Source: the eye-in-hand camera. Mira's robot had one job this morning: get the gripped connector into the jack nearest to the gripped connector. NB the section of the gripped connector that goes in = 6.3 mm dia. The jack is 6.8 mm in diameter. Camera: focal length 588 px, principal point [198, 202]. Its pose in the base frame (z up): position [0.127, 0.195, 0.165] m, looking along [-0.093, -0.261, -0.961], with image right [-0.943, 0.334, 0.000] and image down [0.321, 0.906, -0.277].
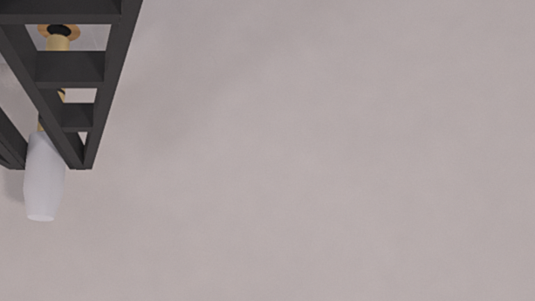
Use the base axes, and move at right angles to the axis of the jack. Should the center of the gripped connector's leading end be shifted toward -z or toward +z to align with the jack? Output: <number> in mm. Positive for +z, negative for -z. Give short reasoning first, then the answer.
Move to the right ≈ 0.0 mm, along [-0.91, 0.32, -0.26]
Move away from the viewer ≈ -0.1 mm, along [0.25, -0.09, -0.97]
z: 0.0 × -0.26 + -0.1 × -0.97 = 0.1 mm
Final answer: 0.1
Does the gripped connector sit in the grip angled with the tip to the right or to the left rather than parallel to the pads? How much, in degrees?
1° right
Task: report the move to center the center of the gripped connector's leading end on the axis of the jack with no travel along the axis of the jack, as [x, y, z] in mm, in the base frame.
[0.0, 0.0, 0.1]
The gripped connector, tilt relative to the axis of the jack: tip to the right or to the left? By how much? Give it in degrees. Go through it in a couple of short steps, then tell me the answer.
Tip at [58, 37]
50 mm back along its center line: [41, 211]
If it were straight, that would be at [45, 211]
The difference has a component of 4.2 px to the left
At about 4.08 px/mm, that's 4.2 / 4.08 = 1.0 mm
Its back end leans asin(1.0 / 50) = 1° that way, so its tip points to the right
Final answer: 1° right
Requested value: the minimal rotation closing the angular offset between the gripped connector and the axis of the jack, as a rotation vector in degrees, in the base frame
[0, 0, 1]
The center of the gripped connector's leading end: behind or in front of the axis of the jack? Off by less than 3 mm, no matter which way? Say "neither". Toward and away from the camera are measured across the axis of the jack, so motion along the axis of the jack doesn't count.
neither
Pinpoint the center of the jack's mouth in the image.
[59, 30]
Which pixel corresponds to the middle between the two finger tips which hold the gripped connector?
[51, 159]
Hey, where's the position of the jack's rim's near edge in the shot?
[59, 23]
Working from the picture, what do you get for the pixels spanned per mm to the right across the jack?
3.7
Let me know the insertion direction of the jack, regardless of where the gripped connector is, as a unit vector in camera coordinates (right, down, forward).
[0.00, -0.96, 0.28]
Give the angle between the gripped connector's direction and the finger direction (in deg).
90
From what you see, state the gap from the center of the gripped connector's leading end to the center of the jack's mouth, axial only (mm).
2.2
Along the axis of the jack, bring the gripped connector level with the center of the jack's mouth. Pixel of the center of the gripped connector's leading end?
[59, 30]
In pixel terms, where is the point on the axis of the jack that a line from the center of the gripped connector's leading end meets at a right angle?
[58, 37]
